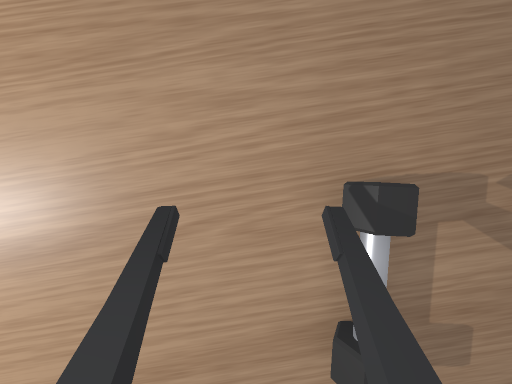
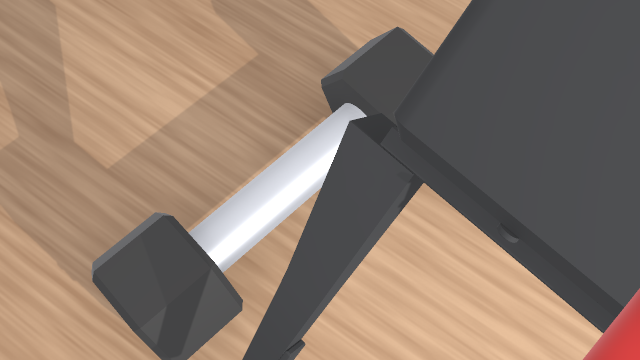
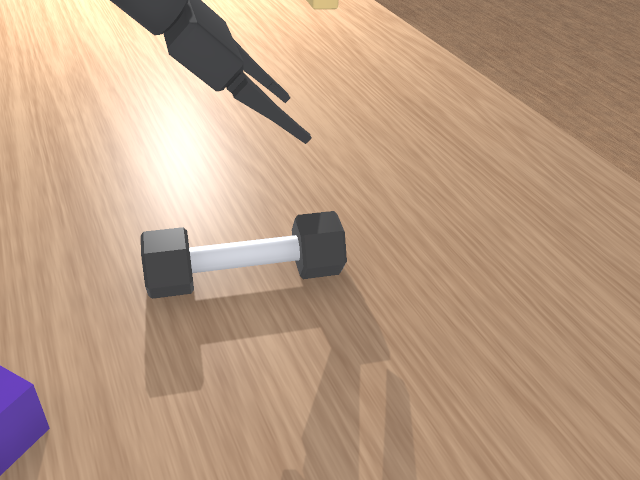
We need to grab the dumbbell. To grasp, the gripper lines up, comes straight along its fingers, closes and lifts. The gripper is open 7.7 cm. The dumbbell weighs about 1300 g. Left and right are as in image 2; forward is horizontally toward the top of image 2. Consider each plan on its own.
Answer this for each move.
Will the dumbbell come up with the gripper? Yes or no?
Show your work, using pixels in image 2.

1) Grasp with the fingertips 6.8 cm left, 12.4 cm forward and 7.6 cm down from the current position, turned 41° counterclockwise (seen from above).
Open fingertips: [110, 194] and [273, 203]
Their height above the table: 2.7 cm
Way in: a finger hits the dumbbell at [291, 162].
Answer: No

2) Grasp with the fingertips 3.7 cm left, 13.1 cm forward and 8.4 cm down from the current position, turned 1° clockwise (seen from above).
Open fingertips: [207, 141] and [316, 244]
Their height above the table: 1.9 cm
Way in: clear.
The fingers overlap it by 3.2 cm from their tips.
Width at the pads: 2.4 cm
Once gripped, the pads press on it head-on.
Weight: about 1300 g
Center of mass: [284, 185]
The pads can hold that.
Answer: Yes
